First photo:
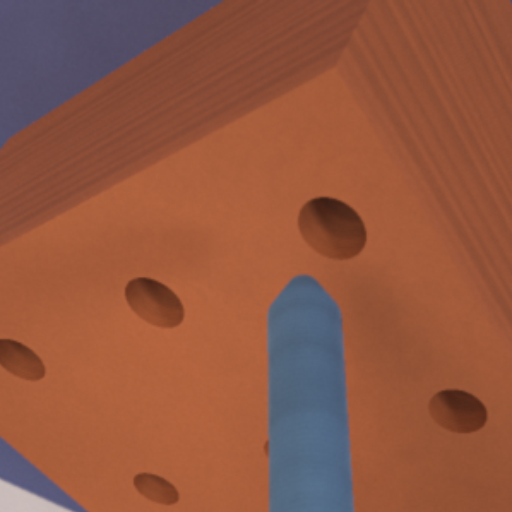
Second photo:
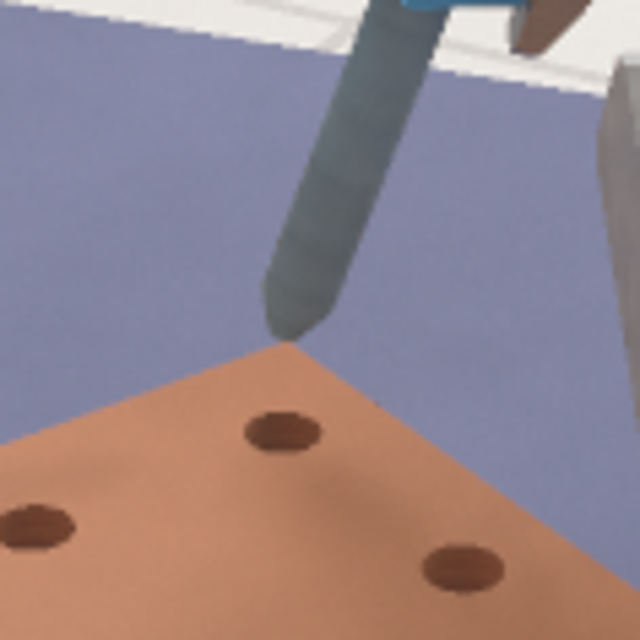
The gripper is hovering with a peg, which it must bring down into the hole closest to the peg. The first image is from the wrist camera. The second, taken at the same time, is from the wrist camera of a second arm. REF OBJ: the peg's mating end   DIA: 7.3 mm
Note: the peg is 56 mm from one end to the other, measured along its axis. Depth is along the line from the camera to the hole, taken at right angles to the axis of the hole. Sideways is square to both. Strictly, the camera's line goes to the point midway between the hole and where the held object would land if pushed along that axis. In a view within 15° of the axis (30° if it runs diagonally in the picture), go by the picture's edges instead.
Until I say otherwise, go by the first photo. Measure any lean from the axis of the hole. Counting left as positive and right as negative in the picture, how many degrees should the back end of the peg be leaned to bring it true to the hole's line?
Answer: 18°
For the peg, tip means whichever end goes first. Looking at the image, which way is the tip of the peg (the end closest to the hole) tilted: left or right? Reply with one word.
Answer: left
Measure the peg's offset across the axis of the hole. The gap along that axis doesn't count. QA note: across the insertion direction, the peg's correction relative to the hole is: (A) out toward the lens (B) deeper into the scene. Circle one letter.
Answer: B
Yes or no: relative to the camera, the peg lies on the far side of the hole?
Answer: No
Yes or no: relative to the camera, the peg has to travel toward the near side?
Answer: No
